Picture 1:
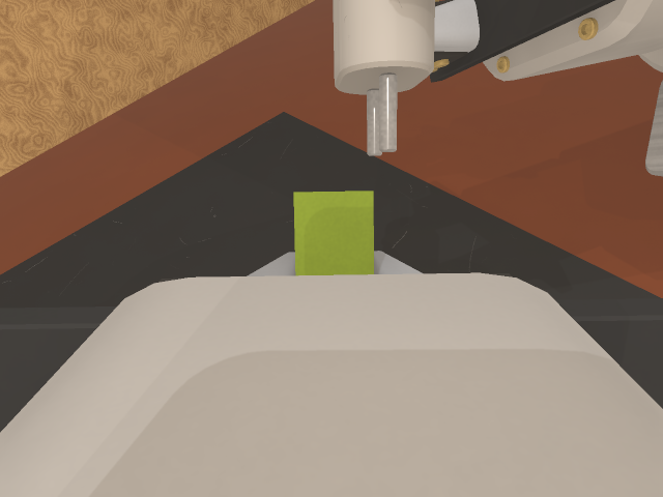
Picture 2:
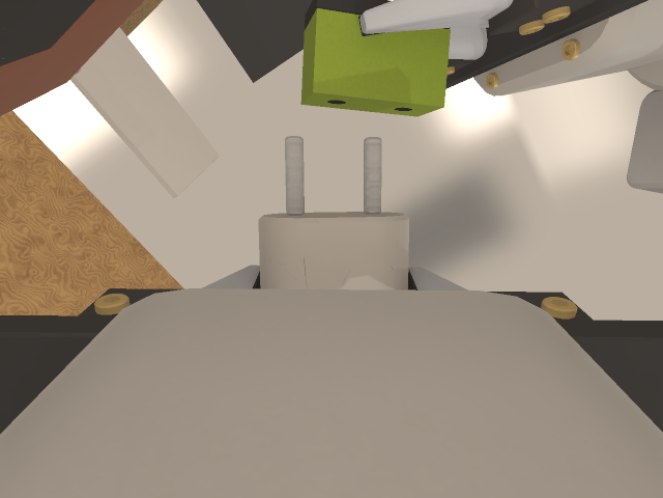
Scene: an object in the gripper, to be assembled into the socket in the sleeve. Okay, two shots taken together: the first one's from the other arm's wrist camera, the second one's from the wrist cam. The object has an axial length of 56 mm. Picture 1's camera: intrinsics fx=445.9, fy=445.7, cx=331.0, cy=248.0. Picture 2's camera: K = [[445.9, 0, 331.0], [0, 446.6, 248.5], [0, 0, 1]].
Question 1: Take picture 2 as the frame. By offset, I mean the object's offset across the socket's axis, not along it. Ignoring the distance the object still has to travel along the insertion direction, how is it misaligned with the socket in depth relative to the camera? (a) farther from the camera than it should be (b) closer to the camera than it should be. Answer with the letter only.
b
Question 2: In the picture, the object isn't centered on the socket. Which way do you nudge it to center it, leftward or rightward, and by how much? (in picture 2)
Rightward, 8.8 mm
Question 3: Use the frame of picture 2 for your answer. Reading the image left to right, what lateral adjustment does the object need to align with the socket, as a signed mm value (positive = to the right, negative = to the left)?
+8.8 mm
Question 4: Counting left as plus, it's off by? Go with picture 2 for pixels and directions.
8.8 mm
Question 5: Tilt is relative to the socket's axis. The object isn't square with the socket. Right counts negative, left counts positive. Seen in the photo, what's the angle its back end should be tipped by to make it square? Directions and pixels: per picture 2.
3°
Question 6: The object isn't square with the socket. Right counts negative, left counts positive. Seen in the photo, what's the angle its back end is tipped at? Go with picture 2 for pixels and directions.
-3°
